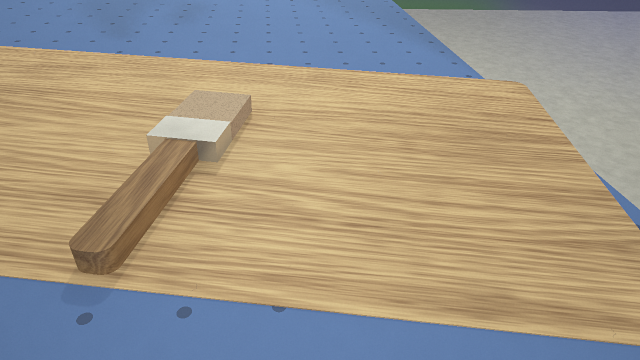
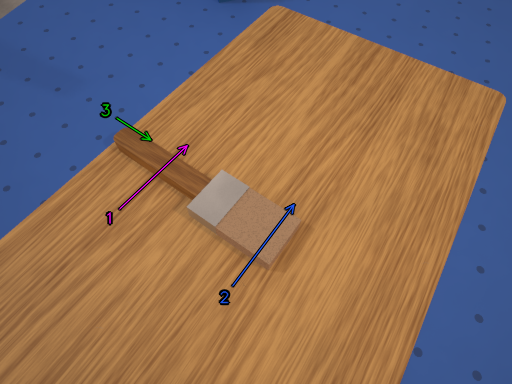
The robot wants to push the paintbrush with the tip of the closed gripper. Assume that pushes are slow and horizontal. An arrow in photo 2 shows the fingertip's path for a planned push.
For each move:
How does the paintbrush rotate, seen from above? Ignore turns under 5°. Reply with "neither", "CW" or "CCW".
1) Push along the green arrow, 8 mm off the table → neither
